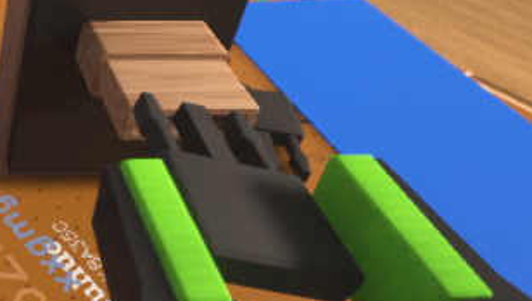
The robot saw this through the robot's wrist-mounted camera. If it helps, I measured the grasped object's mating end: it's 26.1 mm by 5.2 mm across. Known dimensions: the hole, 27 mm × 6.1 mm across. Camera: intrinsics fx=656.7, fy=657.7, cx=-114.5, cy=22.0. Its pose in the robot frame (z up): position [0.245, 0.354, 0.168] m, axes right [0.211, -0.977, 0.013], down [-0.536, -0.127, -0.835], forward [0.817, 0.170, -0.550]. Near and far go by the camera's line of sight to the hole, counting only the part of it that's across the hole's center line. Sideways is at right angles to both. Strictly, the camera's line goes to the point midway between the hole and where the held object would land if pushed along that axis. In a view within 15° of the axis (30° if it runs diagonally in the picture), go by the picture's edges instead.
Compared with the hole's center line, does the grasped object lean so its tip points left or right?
right
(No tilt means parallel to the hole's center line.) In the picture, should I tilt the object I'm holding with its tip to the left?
Yes
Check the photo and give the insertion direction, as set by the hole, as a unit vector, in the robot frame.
[0.97, 0.24, 0.00]
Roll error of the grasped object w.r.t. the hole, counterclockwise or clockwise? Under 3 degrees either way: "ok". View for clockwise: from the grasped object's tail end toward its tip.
clockwise
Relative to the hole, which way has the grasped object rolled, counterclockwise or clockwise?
clockwise
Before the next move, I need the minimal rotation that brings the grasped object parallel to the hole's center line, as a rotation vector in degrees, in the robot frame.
[0, 0, 3]
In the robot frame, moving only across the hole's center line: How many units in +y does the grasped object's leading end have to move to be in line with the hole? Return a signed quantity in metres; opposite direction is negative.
-0.0079
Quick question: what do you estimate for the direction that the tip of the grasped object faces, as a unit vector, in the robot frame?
[0.98, 0.19, 0.00]
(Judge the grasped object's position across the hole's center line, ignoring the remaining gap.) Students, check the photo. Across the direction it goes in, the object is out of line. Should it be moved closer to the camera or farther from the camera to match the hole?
Farther
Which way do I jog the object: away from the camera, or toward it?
away
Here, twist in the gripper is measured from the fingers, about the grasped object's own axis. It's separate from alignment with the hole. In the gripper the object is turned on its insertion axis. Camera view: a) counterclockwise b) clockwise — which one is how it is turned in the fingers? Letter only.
b
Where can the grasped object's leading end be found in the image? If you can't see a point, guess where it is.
x=186, y=111
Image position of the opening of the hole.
x=189, y=124
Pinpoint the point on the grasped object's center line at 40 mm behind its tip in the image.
x=272, y=270
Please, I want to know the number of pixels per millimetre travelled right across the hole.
4.4
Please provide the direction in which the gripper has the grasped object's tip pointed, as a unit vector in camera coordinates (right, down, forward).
[0.02, -0.55, 0.83]
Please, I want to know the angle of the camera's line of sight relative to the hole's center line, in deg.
48.5 degrees
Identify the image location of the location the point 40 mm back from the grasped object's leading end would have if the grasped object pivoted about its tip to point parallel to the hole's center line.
x=284, y=270
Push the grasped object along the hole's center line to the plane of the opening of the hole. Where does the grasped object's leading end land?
x=169, y=82
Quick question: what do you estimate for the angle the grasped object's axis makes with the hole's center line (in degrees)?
2.9 degrees
